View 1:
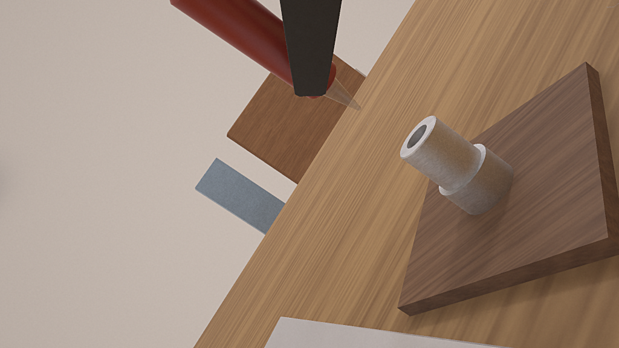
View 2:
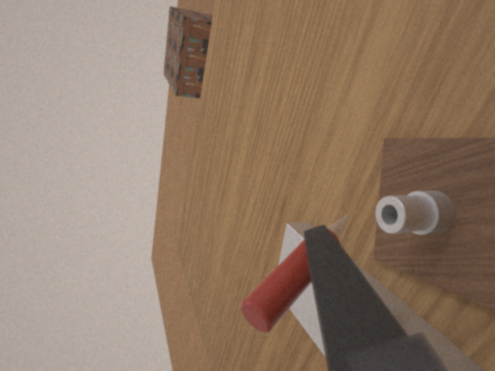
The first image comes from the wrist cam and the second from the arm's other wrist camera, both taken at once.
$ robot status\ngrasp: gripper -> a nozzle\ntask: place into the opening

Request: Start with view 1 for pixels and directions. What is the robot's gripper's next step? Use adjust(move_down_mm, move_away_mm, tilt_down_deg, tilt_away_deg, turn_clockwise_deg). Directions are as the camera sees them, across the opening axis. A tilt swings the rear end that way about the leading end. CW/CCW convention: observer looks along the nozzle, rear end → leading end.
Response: adjust(-4.0, -2.4, 1, 32, 0)
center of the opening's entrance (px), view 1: (416, 136)
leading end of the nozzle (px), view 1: (359, 108)
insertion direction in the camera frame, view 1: [0.82, 0.56, 0.15]
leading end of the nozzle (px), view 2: (347, 216)
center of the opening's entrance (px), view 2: (389, 214)
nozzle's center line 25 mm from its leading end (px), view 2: (321, 245)
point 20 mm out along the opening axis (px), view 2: (358, 216)
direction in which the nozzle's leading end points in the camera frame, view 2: [0.65, -0.45, 0.61]
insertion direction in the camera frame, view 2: [0.91, -0.01, 0.42]
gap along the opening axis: 22 mm
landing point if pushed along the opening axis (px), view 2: (381, 214)
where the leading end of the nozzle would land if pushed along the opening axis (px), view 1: (407, 144)
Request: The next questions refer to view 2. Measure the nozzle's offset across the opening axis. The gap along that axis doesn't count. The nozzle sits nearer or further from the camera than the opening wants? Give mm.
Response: Further, 5 mm.
